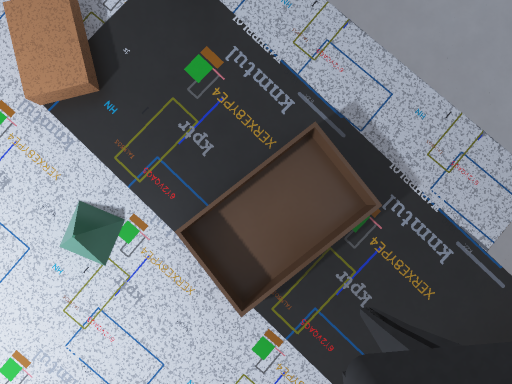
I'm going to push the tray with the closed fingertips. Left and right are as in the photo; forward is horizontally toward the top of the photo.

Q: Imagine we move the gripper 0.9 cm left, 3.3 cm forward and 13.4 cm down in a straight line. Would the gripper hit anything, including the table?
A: Yes
